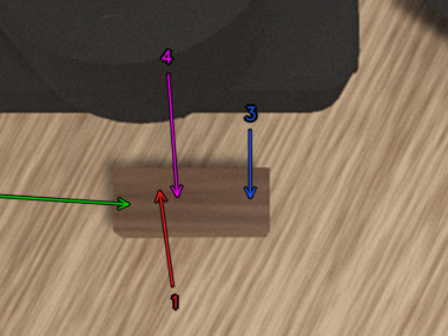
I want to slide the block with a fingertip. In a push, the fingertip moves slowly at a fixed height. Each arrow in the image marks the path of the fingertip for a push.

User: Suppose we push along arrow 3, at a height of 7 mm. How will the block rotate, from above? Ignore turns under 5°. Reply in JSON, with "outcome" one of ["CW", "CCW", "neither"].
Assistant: {"outcome": "CW"}
